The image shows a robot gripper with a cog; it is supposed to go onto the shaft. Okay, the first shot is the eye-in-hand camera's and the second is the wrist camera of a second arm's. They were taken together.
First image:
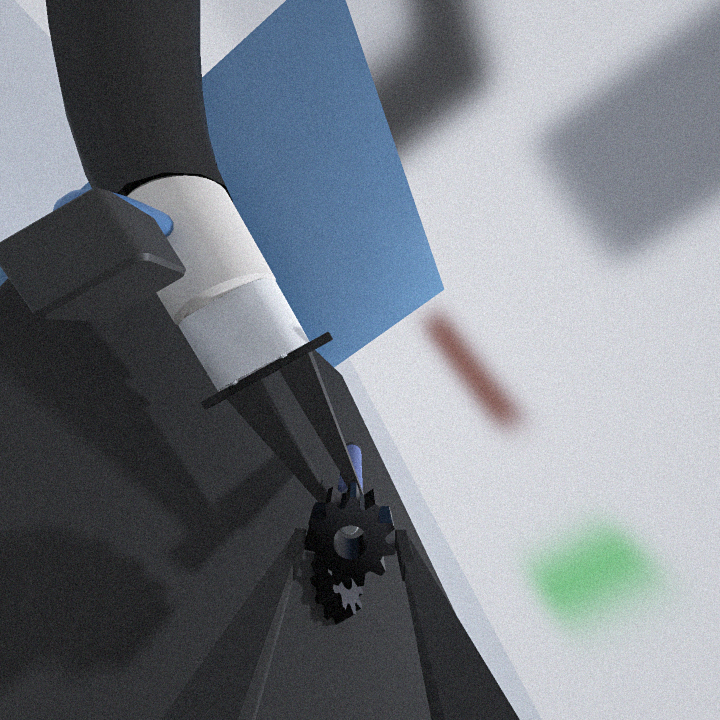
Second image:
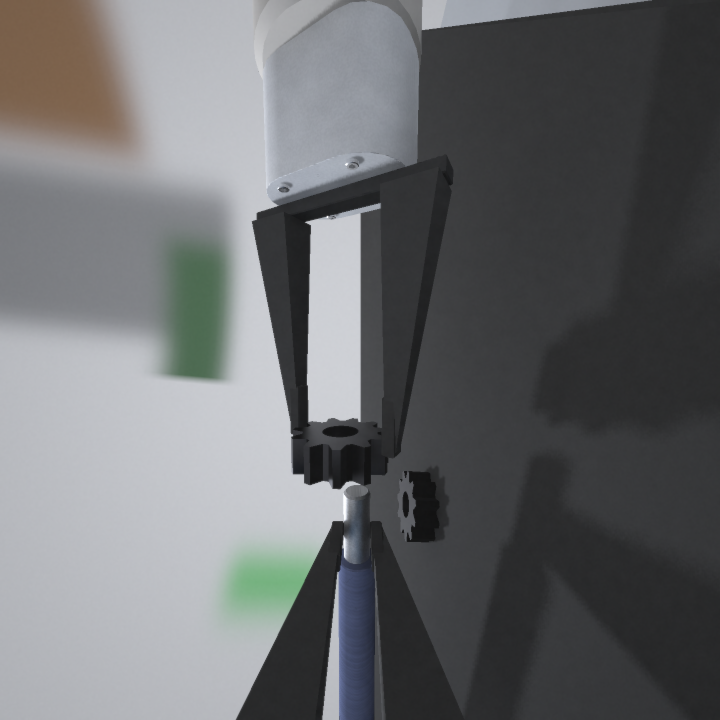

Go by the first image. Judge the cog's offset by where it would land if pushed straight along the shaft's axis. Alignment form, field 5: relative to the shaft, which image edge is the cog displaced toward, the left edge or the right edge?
Right edge

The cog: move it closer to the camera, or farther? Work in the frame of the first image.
Farther
